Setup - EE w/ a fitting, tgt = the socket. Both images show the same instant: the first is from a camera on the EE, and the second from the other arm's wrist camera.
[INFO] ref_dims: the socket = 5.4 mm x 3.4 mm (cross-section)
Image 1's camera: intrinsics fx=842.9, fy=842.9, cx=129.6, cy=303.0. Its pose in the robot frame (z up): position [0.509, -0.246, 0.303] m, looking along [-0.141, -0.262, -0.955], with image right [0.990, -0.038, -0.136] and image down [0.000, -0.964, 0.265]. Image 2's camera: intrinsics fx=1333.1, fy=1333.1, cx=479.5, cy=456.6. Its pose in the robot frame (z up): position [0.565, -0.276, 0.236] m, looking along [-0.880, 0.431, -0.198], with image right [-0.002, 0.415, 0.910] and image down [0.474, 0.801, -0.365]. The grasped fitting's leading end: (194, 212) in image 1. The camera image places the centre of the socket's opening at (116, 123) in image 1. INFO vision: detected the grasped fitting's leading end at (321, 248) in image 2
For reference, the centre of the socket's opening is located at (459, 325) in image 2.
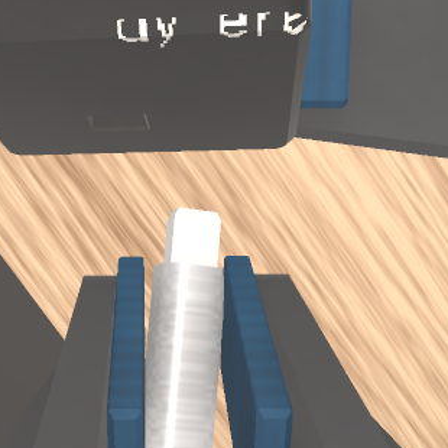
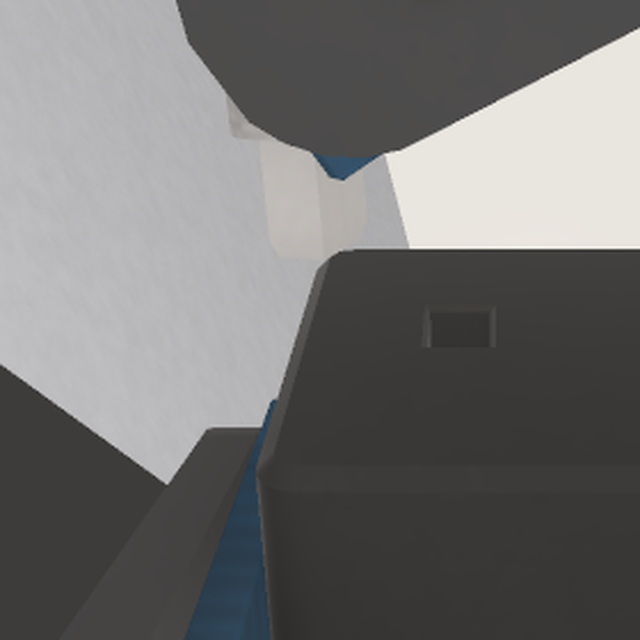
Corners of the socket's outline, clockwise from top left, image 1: (85, 117), (142, 115), (147, 129), (92, 130)
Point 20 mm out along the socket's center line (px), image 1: (111, 334)
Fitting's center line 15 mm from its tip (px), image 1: (181, 362)
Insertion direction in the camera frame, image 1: [0.02, -0.99, 0.16]
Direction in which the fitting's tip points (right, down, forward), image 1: [0.09, -0.99, 0.11]
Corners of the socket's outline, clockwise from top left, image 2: (430, 307), (490, 307), (491, 345), (426, 345)
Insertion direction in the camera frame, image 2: [0.00, 0.88, 0.47]
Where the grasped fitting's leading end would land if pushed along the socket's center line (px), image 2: (328, 379)
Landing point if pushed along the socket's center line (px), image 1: (195, 145)

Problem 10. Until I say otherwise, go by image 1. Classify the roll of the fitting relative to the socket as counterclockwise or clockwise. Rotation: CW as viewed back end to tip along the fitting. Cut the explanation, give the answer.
Clockwise

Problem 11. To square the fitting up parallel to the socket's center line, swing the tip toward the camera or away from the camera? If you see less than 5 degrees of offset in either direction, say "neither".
neither

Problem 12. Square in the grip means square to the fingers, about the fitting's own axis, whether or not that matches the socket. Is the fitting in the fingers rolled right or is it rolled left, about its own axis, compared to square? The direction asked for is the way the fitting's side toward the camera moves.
Right

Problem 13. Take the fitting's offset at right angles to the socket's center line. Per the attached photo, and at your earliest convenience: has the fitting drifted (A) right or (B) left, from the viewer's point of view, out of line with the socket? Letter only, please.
A

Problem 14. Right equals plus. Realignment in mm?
-8 mm

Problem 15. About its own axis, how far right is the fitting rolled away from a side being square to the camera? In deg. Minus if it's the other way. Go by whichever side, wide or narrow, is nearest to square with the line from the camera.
+16

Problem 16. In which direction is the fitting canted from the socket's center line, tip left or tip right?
Right

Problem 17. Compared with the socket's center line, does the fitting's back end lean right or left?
Left

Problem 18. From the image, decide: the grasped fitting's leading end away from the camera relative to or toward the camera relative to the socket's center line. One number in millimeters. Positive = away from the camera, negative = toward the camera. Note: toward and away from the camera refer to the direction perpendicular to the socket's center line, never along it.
+6

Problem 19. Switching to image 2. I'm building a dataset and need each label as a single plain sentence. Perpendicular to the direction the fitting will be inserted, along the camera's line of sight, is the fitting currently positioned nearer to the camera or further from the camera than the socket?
It is positioned nearer to the camera.
